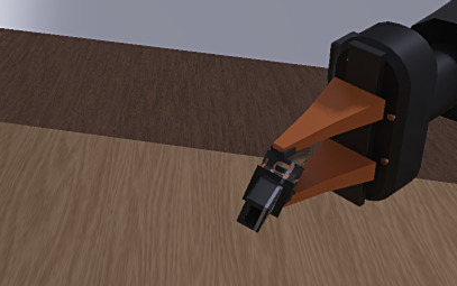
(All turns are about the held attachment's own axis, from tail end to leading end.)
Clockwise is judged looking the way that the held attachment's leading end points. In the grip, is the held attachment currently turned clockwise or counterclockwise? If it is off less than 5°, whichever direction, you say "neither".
counterclockwise
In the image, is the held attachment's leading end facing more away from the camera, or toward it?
toward
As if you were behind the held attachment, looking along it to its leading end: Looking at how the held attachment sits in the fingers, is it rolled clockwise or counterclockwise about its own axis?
counterclockwise
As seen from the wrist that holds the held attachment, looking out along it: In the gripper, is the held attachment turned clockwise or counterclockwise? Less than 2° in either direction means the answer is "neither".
counterclockwise
